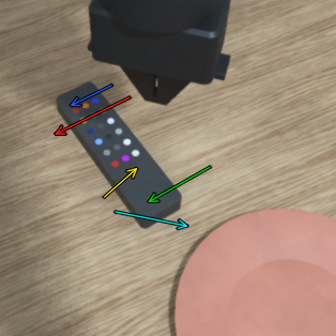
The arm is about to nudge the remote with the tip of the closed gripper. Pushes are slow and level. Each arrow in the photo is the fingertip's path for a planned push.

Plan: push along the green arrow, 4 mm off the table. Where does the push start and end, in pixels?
From (210, 166) to (149, 201)

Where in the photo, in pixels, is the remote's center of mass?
(115, 149)

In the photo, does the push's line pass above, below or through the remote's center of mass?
Below it

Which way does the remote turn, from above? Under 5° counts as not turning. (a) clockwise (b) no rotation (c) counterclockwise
a
